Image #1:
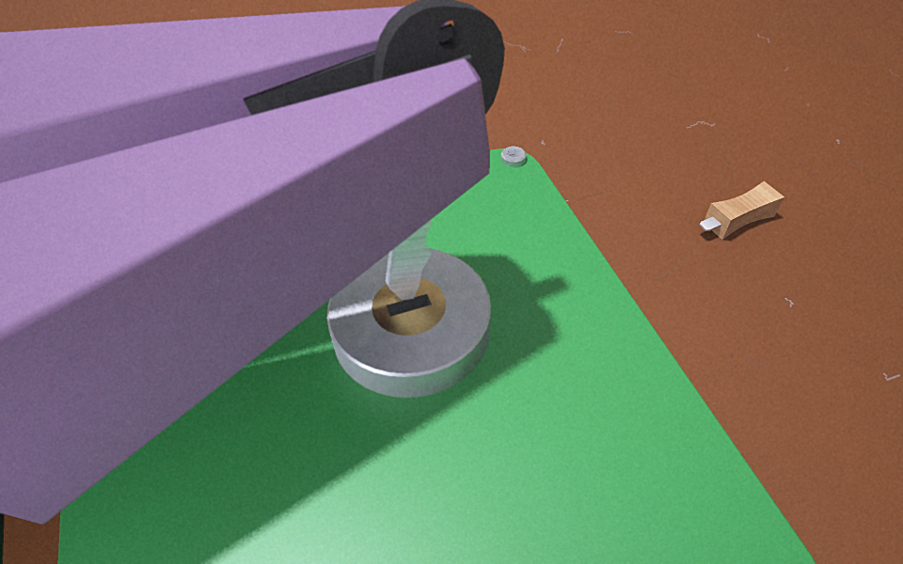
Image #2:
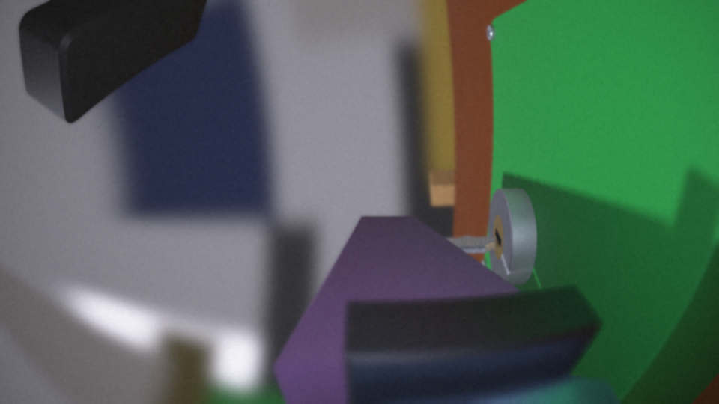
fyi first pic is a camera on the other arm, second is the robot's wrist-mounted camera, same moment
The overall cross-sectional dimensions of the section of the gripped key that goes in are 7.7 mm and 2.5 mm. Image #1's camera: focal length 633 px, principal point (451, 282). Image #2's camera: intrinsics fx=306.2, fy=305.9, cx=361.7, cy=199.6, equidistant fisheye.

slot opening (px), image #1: (408, 305)
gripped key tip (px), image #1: (405, 295)
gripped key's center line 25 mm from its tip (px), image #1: (423, 174)
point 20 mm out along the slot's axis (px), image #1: (400, 228)
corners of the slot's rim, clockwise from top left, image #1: (385, 305), (427, 293), (431, 304), (390, 316)
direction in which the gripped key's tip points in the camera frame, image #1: [-0.16, 0.80, 0.58]
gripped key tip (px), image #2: (495, 242)
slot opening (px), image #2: (498, 237)
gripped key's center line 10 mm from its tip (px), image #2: (464, 243)
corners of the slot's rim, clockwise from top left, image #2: (495, 226), (501, 240), (500, 248), (495, 234)
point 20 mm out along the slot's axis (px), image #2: (435, 239)
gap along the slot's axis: 0.6 mm
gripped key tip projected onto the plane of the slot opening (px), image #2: (497, 242)
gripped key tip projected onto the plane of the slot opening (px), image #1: (405, 297)
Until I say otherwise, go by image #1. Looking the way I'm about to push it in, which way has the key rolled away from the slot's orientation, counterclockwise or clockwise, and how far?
Counterclockwise, 4°.
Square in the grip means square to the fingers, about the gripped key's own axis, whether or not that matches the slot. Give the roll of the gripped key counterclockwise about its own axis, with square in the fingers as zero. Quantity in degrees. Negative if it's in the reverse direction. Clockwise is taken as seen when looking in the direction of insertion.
1
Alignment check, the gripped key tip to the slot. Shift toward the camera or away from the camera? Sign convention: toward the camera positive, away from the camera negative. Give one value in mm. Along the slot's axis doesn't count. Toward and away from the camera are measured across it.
1.9
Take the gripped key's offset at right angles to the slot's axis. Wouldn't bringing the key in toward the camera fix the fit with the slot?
Yes
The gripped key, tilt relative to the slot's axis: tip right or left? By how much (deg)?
left, 12°
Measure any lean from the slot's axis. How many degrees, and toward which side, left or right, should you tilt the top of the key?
12 degrees, left
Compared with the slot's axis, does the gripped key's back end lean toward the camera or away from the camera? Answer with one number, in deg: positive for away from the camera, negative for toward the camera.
12
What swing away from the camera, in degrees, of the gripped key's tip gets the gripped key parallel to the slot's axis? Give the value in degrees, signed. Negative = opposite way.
12
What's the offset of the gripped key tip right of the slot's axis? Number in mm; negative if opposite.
-0.4
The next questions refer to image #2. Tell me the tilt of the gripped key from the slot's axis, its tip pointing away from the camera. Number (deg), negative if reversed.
-17
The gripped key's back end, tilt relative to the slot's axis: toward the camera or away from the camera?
away
